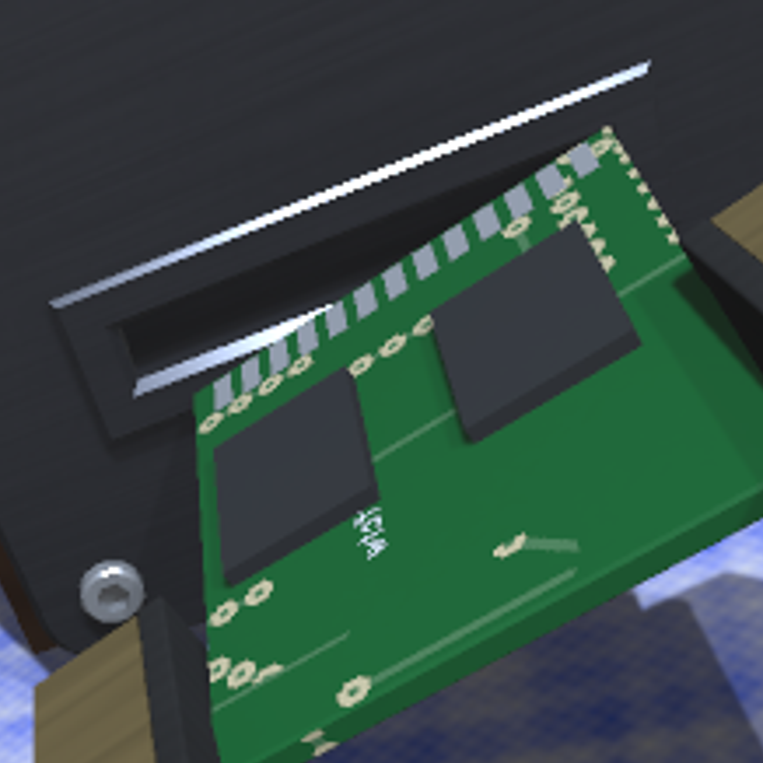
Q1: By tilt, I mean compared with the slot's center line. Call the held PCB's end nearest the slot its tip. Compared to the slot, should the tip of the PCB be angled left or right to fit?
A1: Left.
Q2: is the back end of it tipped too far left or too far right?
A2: left
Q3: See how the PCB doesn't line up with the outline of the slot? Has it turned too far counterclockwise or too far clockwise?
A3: counterclockwise
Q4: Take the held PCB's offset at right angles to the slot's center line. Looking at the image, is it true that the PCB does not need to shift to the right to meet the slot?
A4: Yes
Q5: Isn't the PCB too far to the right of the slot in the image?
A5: Yes
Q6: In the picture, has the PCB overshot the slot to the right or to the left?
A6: It has overshot to the right.
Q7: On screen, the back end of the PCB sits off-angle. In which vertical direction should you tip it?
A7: Up
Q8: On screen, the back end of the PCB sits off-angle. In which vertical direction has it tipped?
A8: Down
